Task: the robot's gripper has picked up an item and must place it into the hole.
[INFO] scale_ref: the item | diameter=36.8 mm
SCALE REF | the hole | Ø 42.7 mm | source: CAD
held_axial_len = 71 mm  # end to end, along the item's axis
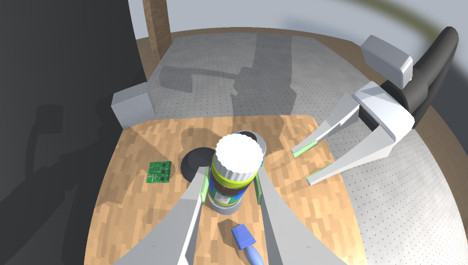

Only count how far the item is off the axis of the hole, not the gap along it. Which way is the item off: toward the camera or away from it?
Toward the camera, 17 mm.

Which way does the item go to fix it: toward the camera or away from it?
Away from the camera, 17 mm.

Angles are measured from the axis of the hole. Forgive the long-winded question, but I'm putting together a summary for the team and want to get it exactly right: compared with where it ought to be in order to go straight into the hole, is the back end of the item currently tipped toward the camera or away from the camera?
Toward

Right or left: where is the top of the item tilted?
right
